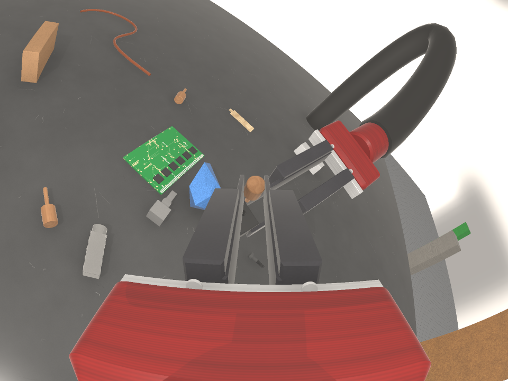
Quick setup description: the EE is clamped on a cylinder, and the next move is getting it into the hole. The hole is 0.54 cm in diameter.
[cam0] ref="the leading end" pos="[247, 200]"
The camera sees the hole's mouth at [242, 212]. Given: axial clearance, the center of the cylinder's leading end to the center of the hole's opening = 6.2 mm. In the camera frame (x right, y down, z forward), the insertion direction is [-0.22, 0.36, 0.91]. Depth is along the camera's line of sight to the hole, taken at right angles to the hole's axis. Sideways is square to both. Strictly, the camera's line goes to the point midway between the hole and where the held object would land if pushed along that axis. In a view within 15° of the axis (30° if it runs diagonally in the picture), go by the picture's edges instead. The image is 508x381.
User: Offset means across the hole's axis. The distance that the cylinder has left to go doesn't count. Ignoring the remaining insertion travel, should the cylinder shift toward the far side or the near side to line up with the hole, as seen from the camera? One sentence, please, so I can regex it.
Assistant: It should shift toward the near side.

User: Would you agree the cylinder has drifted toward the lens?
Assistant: No
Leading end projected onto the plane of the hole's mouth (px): [245, 202]
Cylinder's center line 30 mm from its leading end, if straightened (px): [255, 186]
